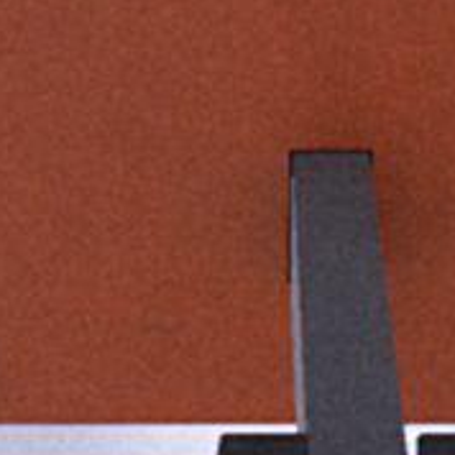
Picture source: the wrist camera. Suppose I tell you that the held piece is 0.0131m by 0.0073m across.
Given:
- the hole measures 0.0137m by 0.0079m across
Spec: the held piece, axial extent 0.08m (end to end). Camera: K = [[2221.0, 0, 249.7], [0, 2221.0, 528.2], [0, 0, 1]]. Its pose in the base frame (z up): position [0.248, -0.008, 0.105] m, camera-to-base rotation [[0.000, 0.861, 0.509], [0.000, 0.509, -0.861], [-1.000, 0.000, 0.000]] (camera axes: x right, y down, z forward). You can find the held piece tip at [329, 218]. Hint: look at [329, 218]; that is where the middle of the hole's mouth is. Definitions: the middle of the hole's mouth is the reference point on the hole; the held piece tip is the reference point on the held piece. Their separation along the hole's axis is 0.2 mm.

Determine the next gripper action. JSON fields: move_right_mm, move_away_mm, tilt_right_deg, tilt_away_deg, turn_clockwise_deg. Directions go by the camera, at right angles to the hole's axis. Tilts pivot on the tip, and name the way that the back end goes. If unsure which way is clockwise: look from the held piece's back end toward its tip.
{"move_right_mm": 0.0, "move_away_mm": 0.0, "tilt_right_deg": 0, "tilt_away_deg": 0, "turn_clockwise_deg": 0}

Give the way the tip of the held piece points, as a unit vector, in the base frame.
[0.01, -1.00, 0.00]

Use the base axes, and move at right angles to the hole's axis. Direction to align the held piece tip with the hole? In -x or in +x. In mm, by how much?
0.0 mm

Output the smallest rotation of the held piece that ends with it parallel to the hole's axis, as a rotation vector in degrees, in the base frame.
[0, 0, 0]

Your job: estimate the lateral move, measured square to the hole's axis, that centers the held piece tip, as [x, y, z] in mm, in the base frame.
[0.0, 0.0, 0.0]
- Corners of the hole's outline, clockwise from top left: [288, 150], [373, 150], [369, 283], [287, 283]
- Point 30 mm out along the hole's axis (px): [340, 356]
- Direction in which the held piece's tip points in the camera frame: [0.00, -0.50, 0.86]
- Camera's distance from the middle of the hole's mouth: 21.5 cm
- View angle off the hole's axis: 22.7 degrees
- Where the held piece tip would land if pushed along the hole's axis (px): [329, 218]
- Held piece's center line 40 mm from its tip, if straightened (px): [344, 412]
